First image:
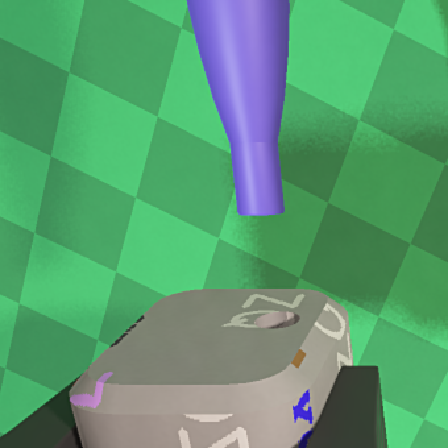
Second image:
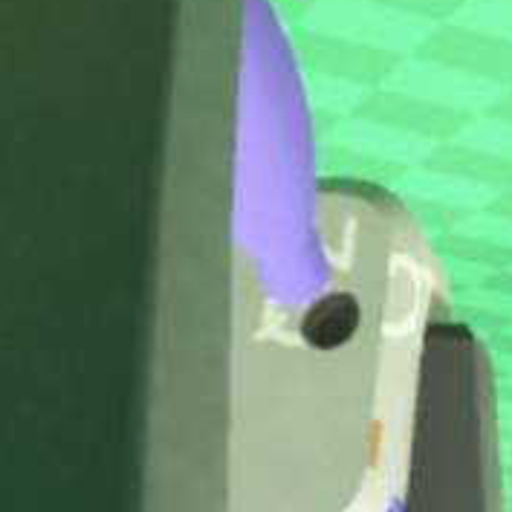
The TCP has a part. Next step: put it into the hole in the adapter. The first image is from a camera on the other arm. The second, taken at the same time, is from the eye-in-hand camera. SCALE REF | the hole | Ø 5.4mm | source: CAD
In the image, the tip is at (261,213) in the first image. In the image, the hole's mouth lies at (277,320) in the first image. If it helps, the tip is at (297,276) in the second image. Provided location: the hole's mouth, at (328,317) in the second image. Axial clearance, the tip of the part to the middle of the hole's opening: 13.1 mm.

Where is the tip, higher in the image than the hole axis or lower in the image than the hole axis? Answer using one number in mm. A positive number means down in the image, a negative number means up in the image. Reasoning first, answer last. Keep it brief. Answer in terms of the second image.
Tip at (297,276), hole at (328,317)
Gap along the axis ≈ 13.1 mm
Pushed straight in, it lands at (329,317)
Its miss has a component of 0.6 px up in the image
Scale that way ≈ 11.94 px/mm
Offset = 0.6 / 11.94 = 0.1 mm
Final answer: -0.1
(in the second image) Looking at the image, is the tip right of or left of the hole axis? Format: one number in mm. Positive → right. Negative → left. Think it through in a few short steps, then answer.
Tip at (297,276), hole at (328,317)
Gap along the axis ≈ 13.1 mm
Pushed straight in, it lands at (329,317)
Its miss has a component of 0.2 px right
Scale that way ≈ 11.68 px/mm
Offset = 0.2 / 11.68 = 0.0 mm
Final answer: 0.0
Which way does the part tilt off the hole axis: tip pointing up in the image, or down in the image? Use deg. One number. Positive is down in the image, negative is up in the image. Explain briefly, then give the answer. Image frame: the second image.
Tip at (297,276)
10 mm back along its center line: (272,218)
If it were straight, that would be at (270,241)
The difference has a component of 24.6 px up in the image
At about 13.19 px/mm, that's 24.6 / 13.19 = 1.9 mm
Its rear end leans asin(1.9 / 10) = 11° that way, so its tip points down in the image
Final answer: 11
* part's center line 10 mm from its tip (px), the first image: (251,122)
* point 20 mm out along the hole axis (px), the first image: (252,152)
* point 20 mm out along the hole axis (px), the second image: (279,253)
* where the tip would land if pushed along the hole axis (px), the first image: (277,319)
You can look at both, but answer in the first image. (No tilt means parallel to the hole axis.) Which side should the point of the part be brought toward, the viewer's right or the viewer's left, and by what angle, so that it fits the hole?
The viewer's right, 3°
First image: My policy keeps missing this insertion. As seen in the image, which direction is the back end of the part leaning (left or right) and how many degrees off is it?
Right, 3 degrees
